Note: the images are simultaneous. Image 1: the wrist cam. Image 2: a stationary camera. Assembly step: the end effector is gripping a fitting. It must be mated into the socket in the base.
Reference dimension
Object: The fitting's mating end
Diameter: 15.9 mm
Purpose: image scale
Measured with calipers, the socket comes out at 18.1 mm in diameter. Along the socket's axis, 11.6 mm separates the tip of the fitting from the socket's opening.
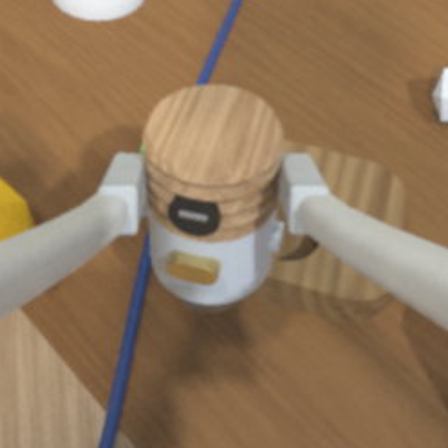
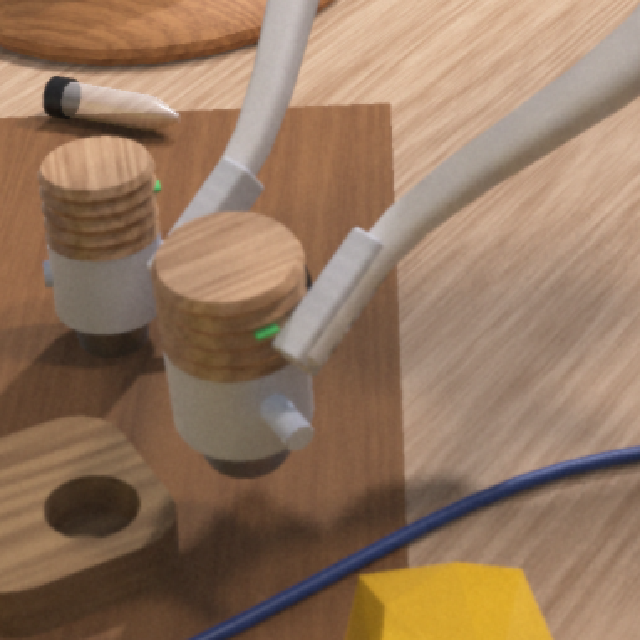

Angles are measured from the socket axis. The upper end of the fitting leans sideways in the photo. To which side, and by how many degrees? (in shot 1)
Left, 5.2°

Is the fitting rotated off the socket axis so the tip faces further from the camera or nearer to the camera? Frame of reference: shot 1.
nearer

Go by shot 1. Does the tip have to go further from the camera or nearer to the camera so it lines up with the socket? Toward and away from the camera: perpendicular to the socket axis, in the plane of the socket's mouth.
further

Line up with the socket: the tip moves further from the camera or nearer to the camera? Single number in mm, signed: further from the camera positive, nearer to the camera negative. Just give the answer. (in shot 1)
+26

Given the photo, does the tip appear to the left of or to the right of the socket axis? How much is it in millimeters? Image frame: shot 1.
14 mm left

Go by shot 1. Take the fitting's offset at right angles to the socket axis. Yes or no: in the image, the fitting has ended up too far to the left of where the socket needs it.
Yes
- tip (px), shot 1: (211,282)
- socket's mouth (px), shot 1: (285,228)
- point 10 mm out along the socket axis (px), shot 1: (291,204)
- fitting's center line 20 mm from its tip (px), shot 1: (211,219)
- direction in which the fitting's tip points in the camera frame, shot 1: [0.00, 0.75, 0.66]
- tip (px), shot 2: (247,447)
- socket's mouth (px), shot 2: (91,506)
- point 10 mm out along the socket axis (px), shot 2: (86,464)
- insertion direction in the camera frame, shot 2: [0.13, 0.81, 0.58]
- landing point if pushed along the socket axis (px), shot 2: (249,497)
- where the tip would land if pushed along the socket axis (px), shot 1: (207,309)

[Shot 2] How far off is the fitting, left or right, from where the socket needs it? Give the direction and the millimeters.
29 mm right

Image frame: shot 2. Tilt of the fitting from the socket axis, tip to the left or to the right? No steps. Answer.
right

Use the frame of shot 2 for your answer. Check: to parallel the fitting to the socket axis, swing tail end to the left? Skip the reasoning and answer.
no
